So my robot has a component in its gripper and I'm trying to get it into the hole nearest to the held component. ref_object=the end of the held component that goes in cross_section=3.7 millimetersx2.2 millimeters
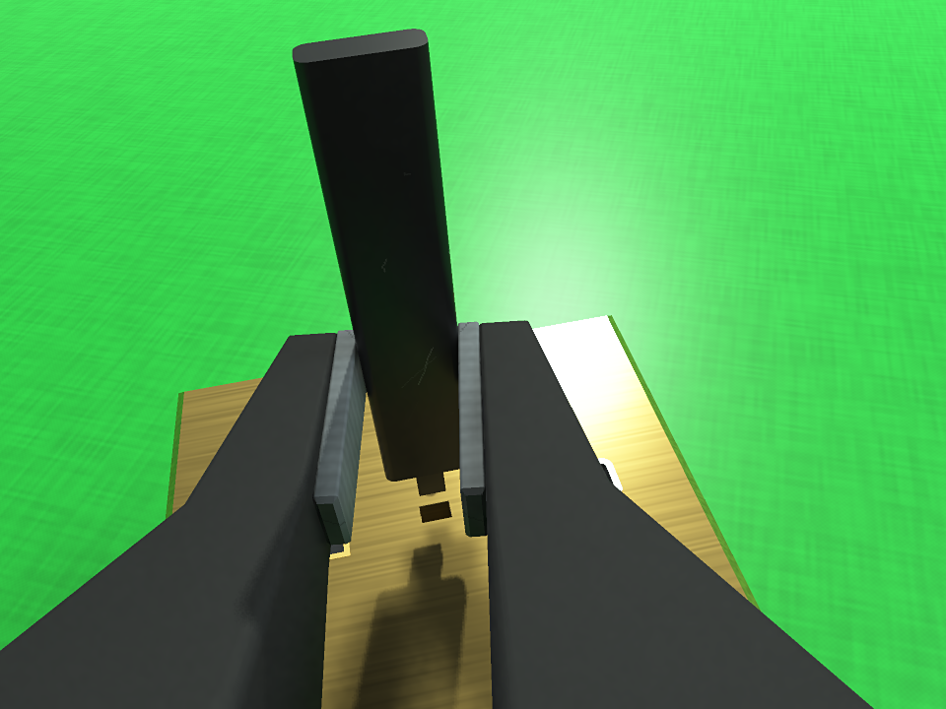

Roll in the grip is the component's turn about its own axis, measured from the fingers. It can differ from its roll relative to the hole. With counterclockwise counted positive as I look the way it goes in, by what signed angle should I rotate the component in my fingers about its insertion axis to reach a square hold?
-10°
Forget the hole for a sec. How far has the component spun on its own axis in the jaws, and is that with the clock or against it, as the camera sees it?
10 degrees against the clock
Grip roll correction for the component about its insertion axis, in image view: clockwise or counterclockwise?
clockwise
